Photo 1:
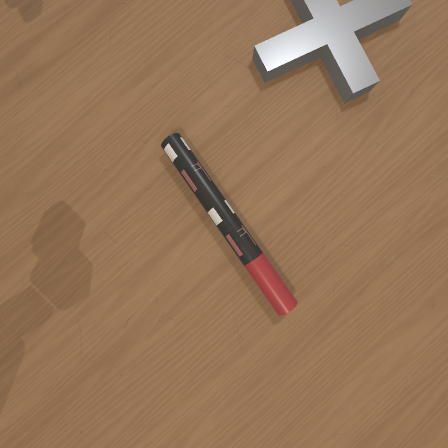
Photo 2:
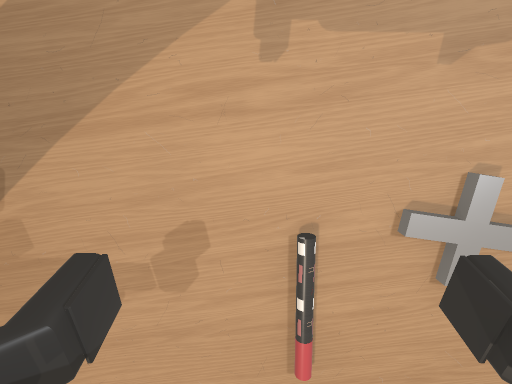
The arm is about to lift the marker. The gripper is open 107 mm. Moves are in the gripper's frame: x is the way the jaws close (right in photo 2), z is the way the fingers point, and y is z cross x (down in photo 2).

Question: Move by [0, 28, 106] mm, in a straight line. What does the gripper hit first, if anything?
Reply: Nothing
